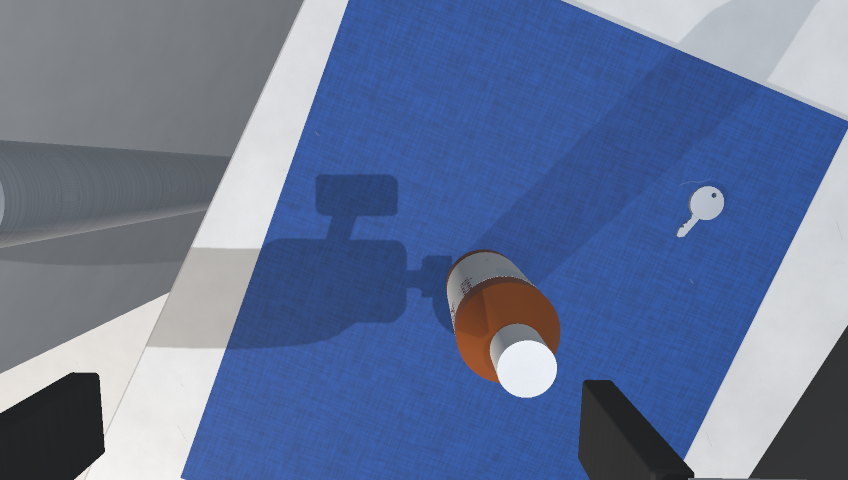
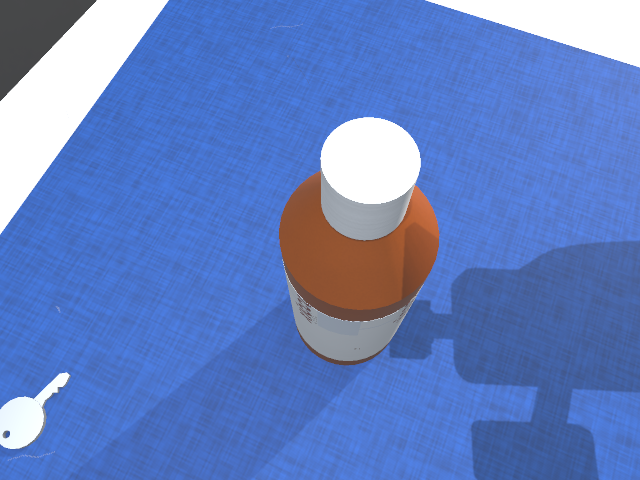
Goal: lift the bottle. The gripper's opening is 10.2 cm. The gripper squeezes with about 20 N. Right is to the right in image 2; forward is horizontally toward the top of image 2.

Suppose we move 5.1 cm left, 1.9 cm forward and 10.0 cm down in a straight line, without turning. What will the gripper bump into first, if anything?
Nothing
